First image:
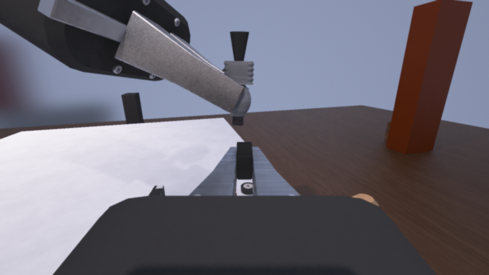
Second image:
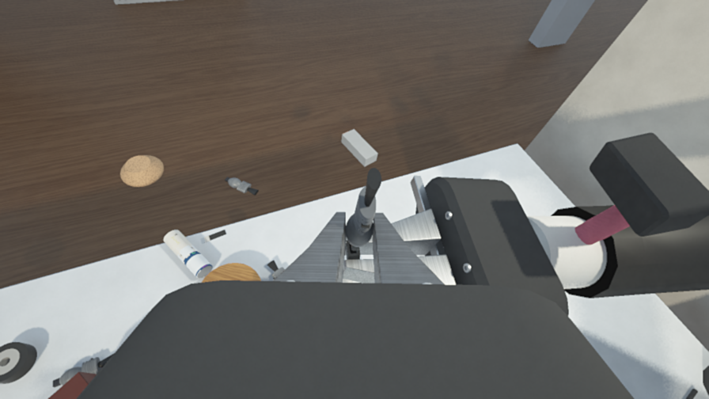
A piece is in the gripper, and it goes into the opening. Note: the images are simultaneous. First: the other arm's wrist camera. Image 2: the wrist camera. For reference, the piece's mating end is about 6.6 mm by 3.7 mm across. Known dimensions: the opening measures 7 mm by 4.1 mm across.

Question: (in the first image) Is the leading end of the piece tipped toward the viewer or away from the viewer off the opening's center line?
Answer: away
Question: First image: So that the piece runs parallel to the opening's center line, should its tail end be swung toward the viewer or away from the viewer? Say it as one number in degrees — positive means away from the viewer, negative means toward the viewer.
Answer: 7
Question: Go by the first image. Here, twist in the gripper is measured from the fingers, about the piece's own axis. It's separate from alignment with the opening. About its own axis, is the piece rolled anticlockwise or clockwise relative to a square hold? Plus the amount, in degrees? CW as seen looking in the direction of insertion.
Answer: 0 deg
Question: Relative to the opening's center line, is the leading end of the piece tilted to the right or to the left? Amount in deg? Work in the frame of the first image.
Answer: 1 deg left
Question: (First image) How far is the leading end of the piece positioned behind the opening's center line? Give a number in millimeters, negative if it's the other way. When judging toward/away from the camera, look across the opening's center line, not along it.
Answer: 0
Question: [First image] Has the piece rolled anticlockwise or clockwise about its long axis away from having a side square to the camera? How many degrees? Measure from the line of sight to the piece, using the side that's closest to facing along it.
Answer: Unclear from this view: probably between 48 deg clockwise and 4 deg clockwise. A closer look or another angle would help.
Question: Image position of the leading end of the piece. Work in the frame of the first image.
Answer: [237, 124]
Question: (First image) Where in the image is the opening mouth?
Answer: [244, 143]
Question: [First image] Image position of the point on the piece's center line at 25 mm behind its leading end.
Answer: [238, 83]
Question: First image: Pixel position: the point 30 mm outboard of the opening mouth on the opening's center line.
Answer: [244, 95]
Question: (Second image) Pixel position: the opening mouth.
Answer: [353, 247]
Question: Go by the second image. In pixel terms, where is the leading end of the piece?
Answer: [354, 244]
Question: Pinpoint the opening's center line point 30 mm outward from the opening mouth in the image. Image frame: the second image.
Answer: [354, 219]
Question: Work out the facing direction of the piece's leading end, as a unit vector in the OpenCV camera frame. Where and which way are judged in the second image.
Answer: [-0.14, 0.59, 0.80]
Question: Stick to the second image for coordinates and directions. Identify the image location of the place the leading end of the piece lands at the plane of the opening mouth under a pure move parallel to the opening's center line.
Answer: [354, 254]
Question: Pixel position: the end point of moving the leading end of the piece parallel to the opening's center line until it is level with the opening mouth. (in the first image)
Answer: [237, 143]
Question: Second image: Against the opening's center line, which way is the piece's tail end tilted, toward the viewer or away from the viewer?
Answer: away
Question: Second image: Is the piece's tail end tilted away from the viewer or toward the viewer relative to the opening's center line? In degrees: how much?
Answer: 3 deg away
